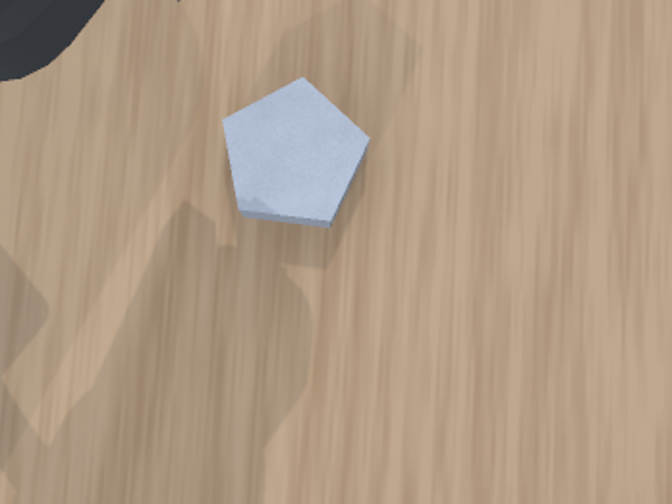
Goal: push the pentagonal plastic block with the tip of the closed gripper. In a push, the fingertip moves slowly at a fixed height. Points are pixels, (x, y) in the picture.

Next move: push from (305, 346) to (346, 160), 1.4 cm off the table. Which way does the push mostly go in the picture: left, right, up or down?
up

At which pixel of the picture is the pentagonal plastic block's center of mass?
(293, 158)

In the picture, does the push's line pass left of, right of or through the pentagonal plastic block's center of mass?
Right of it

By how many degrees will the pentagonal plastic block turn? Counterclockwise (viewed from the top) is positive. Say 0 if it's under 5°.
46
